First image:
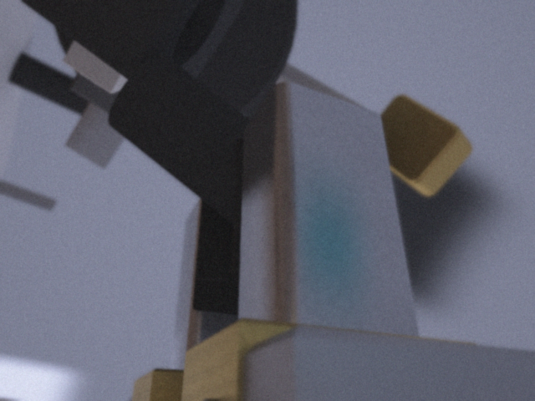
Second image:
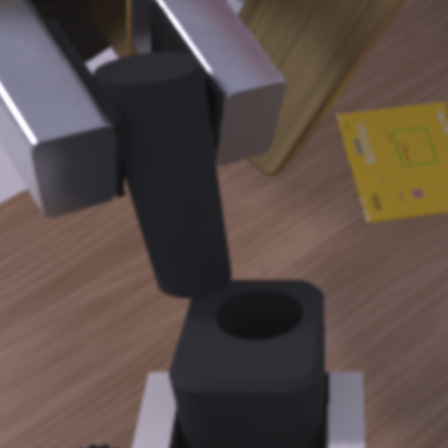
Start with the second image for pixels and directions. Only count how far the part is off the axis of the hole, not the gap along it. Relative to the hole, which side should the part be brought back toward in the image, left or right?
Right

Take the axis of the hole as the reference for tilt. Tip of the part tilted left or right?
Right

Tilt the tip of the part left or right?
Left

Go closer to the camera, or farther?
Closer.

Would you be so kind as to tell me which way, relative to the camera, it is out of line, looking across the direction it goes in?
Away from the camera
